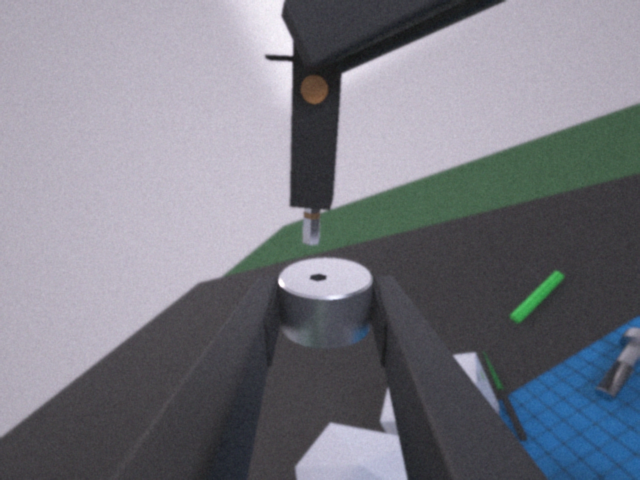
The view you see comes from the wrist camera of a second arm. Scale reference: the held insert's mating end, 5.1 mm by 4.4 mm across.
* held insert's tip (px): (310, 241)
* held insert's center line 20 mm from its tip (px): (314, 171)
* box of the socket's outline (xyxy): [309, 273, 326, 281]
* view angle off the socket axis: 65°
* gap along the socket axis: 11.1 mm
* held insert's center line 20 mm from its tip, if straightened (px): (309, 171)
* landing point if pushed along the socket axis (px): (311, 277)

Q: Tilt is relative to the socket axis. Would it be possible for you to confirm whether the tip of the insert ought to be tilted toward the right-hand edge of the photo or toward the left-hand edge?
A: It ought to be tilted toward the right-hand edge.

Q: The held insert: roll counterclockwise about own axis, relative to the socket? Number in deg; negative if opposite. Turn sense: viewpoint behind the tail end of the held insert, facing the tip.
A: 0

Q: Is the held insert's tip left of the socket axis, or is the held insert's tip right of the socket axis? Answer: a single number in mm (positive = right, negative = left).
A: -2.0

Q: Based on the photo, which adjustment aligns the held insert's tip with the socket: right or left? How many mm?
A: 2.0 mm right

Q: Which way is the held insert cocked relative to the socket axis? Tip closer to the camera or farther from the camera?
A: farther
